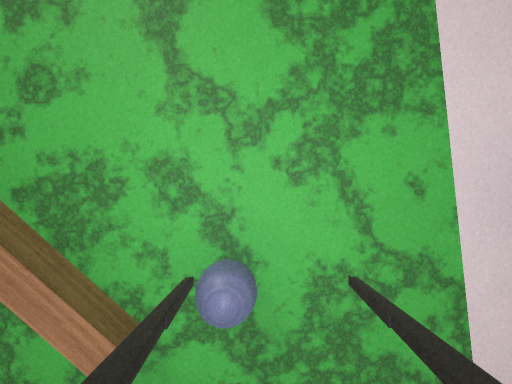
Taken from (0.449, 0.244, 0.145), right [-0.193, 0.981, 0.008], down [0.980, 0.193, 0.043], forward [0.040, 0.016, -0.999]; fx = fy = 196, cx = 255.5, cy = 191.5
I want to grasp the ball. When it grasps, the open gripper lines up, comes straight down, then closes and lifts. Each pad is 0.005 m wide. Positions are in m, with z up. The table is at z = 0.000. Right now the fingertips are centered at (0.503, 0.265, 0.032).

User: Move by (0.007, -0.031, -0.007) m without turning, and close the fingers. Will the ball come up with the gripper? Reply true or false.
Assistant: false

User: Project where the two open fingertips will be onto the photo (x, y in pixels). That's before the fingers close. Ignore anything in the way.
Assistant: (146, 276) and (293, 276)

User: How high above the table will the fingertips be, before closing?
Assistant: 0.025 m
